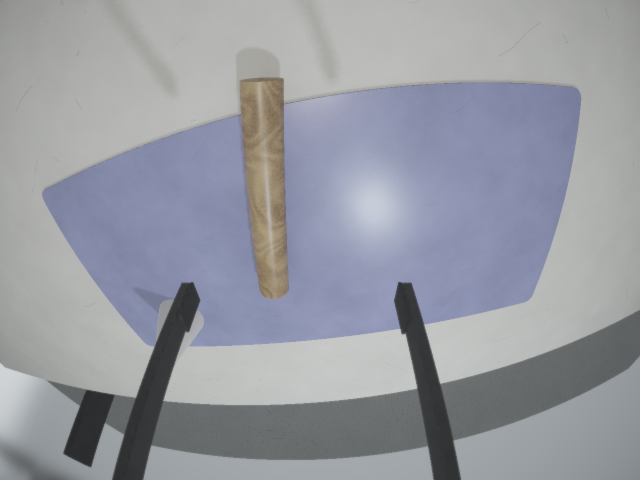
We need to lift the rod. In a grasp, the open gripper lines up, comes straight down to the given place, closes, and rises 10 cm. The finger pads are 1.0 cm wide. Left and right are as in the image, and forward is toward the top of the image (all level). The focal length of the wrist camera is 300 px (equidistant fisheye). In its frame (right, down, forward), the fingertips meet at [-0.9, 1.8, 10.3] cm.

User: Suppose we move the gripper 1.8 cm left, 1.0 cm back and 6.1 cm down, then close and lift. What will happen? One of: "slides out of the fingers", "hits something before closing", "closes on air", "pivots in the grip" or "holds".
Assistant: closes on air

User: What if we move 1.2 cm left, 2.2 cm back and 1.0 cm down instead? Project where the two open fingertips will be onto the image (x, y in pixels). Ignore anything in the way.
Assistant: [192, 307] and [354, 310]

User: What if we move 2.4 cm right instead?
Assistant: [260, 293] and [456, 288]

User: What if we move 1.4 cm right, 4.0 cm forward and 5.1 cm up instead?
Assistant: [125, 346] and [558, 334]

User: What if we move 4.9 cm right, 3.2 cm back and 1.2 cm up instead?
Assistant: [330, 368] and [491, 353]

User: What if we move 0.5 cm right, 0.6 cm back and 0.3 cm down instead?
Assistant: [214, 296] and [403, 295]

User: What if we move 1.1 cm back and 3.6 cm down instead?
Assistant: [224, 253] and [376, 252]
